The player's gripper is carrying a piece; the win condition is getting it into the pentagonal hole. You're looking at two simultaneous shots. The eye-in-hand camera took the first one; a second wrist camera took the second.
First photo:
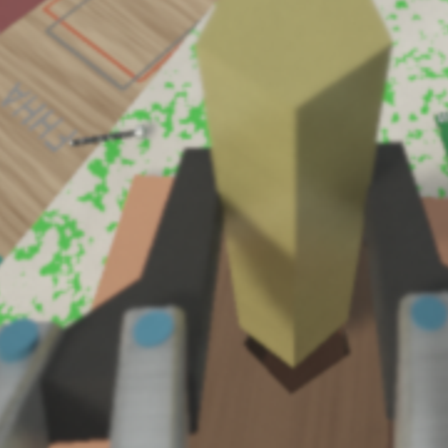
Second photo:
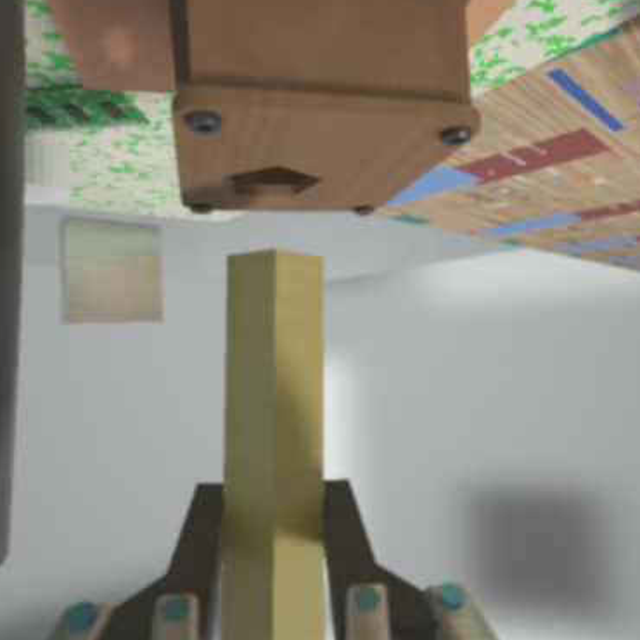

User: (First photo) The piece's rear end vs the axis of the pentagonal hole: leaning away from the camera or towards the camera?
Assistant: towards
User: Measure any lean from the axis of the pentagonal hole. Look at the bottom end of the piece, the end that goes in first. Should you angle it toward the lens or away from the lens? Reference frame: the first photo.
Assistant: toward
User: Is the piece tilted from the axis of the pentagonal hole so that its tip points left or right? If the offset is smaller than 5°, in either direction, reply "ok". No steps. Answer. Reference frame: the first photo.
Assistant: ok
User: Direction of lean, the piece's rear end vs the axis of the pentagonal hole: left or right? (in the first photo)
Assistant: right
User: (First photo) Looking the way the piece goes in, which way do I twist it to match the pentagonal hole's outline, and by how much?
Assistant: Clockwise, 8°
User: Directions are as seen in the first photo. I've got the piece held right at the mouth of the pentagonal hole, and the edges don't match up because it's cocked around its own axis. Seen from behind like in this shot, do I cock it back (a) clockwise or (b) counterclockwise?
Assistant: a
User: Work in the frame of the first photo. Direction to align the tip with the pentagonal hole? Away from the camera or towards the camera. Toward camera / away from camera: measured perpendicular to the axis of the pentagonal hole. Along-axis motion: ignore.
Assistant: away
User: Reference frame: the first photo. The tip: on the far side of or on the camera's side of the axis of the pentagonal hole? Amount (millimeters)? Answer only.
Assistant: camera's side, 0.8 mm
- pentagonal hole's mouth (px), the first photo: (299, 329)
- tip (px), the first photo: (294, 304)
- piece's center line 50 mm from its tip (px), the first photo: (294, 208)
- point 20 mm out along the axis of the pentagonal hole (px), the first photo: (295, 298)
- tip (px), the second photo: (275, 258)
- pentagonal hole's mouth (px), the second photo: (271, 183)
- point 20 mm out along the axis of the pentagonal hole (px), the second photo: (274, 262)
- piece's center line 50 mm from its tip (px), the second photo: (274, 467)
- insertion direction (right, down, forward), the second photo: [-0.05, -1.00, 0.06]
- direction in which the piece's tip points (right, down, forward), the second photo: [-0.01, -0.99, 0.10]
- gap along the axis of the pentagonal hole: 19.1 mm
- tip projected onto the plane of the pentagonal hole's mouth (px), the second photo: (272, 182)
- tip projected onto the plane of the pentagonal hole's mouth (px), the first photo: (298, 333)
